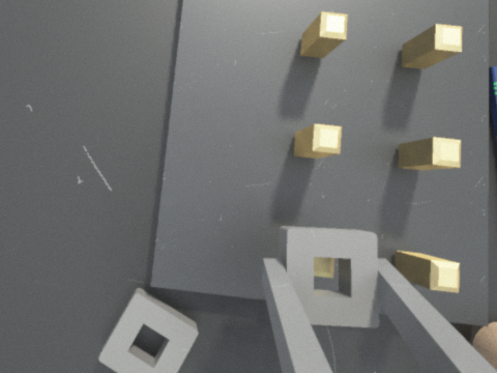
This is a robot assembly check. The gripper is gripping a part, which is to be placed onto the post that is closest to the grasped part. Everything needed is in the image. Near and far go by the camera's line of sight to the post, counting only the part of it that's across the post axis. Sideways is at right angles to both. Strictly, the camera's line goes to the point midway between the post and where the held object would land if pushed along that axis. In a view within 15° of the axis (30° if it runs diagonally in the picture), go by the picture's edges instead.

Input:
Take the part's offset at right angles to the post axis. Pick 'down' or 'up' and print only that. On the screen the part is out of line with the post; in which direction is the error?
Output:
down
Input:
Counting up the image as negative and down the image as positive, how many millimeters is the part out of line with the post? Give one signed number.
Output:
+2.8 mm
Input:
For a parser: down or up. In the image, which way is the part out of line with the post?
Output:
down
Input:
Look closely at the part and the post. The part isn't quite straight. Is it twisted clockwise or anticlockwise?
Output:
anticlockwise
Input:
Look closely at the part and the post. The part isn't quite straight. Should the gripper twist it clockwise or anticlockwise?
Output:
clockwise
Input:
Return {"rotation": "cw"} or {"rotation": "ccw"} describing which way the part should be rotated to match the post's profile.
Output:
{"rotation": "cw"}
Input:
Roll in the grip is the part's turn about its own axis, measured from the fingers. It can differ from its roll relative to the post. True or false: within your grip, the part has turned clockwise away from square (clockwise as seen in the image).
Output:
True
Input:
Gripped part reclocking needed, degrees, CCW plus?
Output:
+3°
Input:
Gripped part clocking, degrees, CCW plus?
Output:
-3°
